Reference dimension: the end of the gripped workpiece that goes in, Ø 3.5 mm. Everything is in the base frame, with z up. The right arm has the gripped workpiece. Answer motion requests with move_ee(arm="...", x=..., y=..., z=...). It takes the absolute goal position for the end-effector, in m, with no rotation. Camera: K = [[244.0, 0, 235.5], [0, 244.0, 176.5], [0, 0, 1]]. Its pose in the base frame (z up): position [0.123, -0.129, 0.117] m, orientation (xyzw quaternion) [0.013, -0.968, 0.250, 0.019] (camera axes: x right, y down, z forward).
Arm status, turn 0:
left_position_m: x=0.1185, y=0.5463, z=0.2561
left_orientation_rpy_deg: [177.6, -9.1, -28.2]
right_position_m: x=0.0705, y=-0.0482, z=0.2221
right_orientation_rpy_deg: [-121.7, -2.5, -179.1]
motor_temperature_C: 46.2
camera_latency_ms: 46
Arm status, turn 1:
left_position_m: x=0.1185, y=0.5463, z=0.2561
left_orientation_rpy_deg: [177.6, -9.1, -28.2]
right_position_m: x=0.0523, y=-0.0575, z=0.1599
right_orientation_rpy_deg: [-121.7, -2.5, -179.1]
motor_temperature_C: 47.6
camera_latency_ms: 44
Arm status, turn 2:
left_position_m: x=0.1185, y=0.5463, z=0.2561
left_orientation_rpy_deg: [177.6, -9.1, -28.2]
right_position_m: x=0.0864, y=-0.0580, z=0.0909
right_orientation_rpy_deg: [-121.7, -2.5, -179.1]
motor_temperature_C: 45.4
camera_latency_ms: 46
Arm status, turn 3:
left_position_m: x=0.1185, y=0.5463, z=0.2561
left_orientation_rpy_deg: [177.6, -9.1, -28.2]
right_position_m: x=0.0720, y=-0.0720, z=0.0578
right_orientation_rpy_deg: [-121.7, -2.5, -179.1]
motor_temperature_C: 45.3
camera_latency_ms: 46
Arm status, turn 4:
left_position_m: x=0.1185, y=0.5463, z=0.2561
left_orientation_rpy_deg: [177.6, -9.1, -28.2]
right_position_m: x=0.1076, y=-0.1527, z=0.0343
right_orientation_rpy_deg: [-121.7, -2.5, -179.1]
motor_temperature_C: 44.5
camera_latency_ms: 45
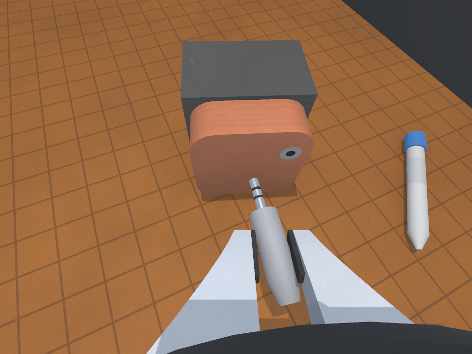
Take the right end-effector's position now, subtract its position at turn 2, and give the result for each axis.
x=0.0212, y=-0.0947, z=-0.0566
